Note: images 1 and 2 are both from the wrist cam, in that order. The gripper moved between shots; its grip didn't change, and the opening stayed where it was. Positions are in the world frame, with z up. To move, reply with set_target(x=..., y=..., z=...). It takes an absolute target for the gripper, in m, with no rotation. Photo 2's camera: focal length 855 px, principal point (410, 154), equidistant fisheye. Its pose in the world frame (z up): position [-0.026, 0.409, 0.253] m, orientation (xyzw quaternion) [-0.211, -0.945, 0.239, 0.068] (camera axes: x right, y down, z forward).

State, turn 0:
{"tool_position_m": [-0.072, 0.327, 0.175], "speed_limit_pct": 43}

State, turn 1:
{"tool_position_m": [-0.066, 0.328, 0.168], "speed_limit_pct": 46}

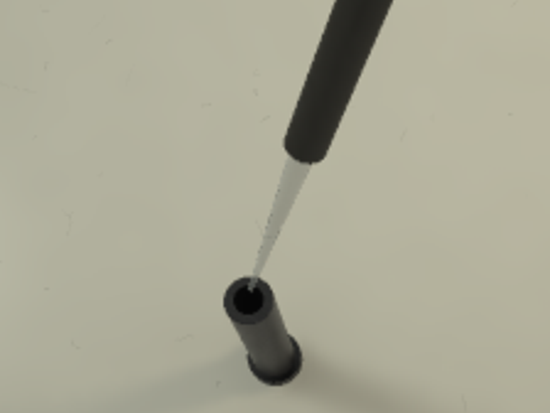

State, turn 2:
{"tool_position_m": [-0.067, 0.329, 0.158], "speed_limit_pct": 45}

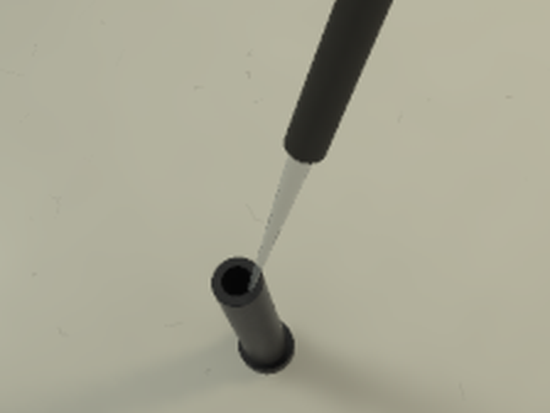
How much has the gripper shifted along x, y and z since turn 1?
[-0.001, 0.001, -0.010]
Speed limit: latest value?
45%
